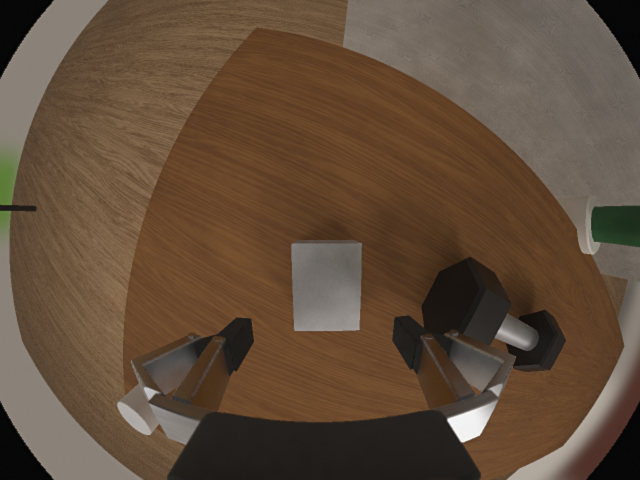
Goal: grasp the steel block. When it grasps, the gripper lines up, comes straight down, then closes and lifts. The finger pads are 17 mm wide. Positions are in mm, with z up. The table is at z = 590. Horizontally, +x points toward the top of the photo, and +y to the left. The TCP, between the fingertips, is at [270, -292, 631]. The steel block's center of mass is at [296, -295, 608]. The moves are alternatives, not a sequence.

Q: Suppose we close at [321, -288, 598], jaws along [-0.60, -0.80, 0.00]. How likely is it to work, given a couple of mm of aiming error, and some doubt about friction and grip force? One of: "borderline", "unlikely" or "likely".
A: unlikely

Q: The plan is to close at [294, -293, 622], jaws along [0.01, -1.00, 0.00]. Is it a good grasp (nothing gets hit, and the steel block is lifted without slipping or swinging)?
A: Yes.

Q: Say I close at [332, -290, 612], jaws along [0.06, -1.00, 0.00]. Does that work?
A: No

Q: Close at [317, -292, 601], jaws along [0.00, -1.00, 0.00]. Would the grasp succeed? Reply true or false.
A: true
